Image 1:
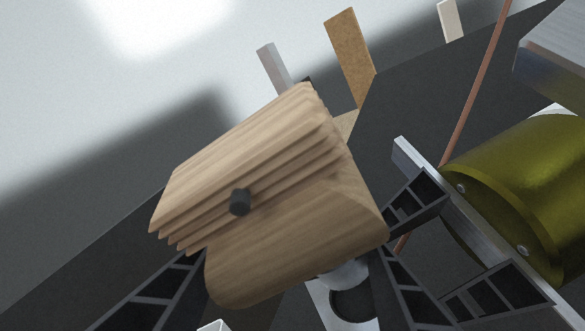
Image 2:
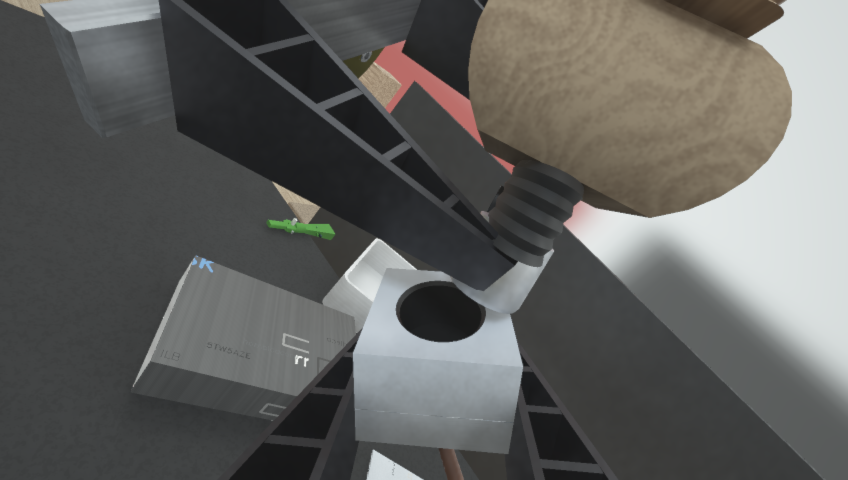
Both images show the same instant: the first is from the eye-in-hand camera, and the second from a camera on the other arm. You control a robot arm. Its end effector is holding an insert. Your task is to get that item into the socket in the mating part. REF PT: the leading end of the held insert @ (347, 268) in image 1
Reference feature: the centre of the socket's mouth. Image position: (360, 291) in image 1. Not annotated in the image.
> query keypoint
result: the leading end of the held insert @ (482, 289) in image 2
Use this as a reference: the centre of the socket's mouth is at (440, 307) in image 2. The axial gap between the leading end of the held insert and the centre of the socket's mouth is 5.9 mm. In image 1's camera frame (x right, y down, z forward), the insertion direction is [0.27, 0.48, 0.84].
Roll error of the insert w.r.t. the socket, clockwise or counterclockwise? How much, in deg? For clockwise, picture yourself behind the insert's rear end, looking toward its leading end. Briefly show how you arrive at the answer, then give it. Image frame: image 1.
Across its leading end, its midline runs from (323, 279) to (372, 256)
Matched to the socket, that would run from (325, 283) to (370, 252)
So it's rolled about 10° clockwise
Answer: 10° clockwise
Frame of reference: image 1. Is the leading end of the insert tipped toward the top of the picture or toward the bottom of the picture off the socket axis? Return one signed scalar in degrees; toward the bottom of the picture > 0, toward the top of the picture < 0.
+17
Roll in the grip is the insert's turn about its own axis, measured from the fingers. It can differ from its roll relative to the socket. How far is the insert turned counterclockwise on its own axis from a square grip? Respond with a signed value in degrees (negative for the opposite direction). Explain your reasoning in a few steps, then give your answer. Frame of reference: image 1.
Across its leading end, its midline runs from (323, 279) to (372, 256)
Square in the fingers, that would run from (323, 273) to (373, 262)
So it's rolled about 12° counterclockwise
Answer: +12
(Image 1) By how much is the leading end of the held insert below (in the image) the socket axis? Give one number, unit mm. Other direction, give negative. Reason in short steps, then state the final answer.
Leading end at (347, 268), socket at (360, 291)
Gap along the axis ≈ 5.9 mm
Pushed straight in, it lands at (348, 270)
Its miss has a component of 21.6 px toward the top of the picture
Scale that way ≈ 2.42 px/mm
Offset = 21.6 / 2.42 = 8.9 mm
Answer: -8.9
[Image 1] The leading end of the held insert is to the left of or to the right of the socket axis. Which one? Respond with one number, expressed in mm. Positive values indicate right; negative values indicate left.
-4.1
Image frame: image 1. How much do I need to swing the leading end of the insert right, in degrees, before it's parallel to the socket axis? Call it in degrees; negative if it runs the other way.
-19
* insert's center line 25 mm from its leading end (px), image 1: (318, 239)
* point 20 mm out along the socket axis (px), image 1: (356, 286)
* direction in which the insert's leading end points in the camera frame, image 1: [0.55, 0.65, 0.53]
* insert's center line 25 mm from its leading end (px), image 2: (535, 198)
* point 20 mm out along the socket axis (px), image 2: (446, 232)
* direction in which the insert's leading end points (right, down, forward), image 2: [-0.46, 0.86, 0.21]
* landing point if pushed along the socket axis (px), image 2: (480, 310)
